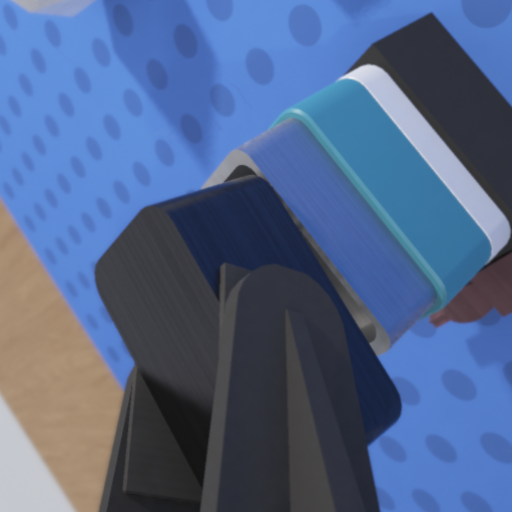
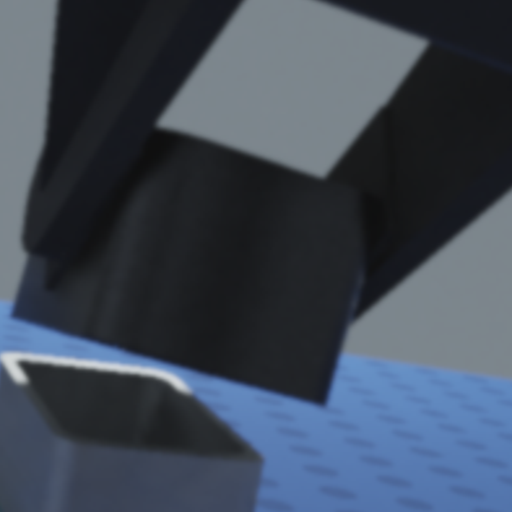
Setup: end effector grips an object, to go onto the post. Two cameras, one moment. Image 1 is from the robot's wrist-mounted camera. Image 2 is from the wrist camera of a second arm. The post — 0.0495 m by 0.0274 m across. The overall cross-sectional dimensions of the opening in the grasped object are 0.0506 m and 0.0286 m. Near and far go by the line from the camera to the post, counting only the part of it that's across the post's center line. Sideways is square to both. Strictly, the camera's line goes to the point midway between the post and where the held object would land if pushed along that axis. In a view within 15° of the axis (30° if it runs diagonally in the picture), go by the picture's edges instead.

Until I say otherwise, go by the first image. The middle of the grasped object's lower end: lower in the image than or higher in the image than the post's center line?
lower
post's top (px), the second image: (121, 402)
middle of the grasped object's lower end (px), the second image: (153, 359)
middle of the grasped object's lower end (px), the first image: (283, 316)
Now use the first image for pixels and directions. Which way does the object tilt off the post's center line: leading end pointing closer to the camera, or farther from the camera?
farther
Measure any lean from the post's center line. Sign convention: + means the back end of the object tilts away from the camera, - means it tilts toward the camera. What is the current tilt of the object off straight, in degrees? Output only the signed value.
-9.4
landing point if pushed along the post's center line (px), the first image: (307, 295)
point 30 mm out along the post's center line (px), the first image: (178, 348)
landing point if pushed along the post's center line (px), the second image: (143, 417)
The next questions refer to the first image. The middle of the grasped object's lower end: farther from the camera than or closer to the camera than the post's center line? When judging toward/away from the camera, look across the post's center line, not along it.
closer
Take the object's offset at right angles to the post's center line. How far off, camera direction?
0.9 mm too close to the camera.
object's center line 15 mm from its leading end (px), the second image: (184, 250)
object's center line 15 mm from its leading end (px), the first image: (231, 344)
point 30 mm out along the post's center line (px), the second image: (158, 186)
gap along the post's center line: 8.0 mm
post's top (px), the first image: (282, 268)
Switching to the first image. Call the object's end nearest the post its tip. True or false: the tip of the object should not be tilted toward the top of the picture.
False
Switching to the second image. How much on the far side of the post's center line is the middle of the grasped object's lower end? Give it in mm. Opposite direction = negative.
-7.0
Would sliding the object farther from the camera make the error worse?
No
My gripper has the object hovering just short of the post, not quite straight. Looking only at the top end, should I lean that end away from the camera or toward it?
Toward the camera.
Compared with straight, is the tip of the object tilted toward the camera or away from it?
The tip is tilted 11.0° toward the camera.
